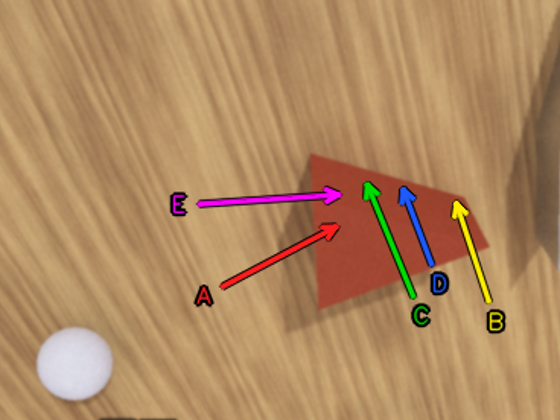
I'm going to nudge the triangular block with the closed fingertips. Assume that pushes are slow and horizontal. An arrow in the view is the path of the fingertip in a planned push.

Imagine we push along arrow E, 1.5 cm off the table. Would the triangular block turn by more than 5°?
Yes.
